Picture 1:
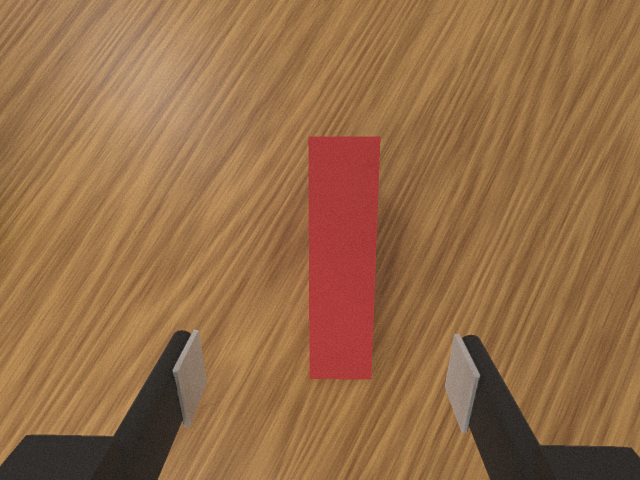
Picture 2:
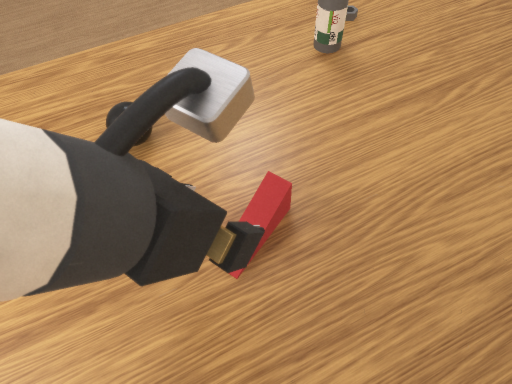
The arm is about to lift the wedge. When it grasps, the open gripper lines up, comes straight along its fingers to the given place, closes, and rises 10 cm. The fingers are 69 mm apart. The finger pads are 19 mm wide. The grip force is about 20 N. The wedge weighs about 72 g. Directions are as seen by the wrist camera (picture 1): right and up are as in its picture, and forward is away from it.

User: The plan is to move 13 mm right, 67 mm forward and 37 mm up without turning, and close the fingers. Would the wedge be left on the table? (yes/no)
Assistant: no
